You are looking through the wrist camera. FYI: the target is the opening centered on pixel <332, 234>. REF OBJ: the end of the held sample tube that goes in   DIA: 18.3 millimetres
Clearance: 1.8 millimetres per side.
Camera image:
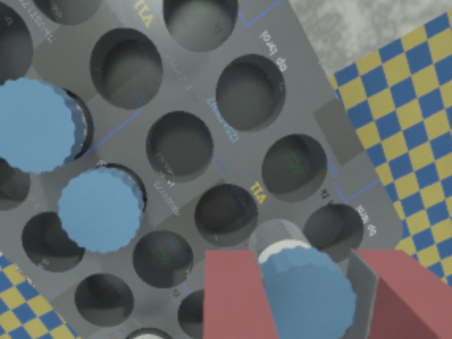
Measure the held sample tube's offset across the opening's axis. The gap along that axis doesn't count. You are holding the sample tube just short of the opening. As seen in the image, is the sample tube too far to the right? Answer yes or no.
No

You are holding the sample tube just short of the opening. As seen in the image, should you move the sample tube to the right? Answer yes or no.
Yes

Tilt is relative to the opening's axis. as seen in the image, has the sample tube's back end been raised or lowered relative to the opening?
it's been lowered.

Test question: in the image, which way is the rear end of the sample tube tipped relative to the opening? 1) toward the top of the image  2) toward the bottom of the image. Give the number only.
2

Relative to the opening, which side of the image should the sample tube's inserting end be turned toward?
Left

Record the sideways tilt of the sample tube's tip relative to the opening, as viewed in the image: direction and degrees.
Right, 3°
